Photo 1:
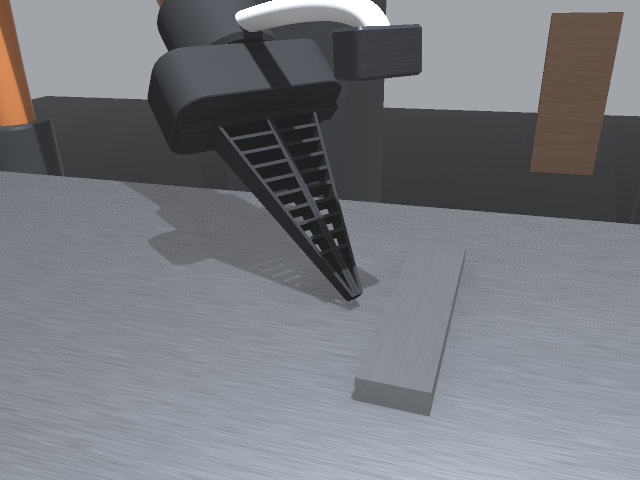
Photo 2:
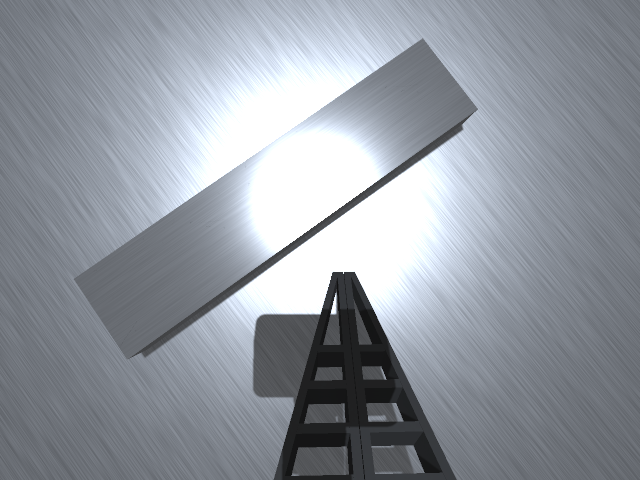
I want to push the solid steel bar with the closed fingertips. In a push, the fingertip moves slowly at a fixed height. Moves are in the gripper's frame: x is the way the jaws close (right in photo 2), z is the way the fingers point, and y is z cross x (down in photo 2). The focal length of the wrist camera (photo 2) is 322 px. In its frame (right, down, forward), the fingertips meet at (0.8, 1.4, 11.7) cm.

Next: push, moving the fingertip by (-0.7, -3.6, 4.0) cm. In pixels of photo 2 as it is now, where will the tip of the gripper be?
(322, 133)

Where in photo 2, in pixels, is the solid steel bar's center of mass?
(283, 195)

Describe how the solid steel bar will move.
It slides, and turns counterclockwise by about 20° (seen from above).

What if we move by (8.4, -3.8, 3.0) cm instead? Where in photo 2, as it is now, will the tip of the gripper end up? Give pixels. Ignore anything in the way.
(579, 140)
